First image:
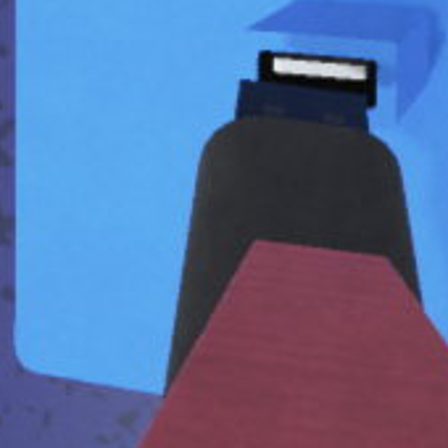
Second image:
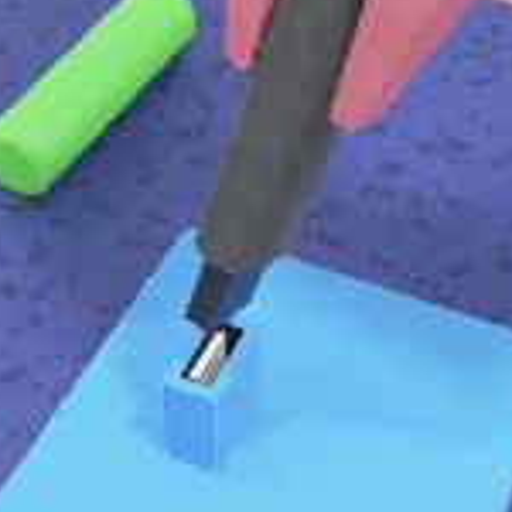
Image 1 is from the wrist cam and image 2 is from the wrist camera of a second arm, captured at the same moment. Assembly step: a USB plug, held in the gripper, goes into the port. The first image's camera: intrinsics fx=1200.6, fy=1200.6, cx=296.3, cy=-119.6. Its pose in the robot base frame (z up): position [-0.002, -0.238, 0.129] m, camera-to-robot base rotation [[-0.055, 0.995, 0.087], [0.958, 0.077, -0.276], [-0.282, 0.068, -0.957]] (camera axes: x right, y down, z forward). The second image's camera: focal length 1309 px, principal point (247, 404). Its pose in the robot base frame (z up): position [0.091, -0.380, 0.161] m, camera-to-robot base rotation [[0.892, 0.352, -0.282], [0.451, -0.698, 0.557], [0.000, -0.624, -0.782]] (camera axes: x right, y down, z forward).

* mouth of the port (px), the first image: (316, 79)
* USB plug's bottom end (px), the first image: (299, 107)
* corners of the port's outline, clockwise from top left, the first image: (257, 49), (377, 59), (376, 110), (256, 98)
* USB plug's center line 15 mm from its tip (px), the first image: (300, 192)
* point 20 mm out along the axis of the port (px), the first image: (254, 132)
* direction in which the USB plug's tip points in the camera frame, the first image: [0.00, -0.29, 0.96]
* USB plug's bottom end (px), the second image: (217, 310)
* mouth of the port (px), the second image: (212, 353)
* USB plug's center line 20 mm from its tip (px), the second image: (261, 197)
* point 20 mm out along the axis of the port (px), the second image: (209, 257)
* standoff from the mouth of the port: 8.8 mm
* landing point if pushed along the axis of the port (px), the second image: (218, 350)
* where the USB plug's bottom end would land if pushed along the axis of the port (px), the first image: (324, 85)
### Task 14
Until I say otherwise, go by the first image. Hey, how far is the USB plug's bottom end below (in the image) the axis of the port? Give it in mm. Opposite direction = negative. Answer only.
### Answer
+0.6
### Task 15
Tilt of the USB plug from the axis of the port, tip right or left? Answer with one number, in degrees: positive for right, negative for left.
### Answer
-16
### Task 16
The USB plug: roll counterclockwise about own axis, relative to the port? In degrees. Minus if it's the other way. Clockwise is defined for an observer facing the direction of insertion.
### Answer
-9
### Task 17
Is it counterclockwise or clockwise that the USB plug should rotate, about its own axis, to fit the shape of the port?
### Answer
counterclockwise
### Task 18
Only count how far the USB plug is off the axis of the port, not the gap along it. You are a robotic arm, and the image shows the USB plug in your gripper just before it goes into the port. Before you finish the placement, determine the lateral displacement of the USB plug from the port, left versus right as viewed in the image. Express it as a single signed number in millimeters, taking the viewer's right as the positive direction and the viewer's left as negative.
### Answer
+0.8 mm
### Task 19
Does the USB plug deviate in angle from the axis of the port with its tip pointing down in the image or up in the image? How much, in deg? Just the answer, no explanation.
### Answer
12 degrees up
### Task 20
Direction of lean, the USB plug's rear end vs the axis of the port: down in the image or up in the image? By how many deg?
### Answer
12 degrees down
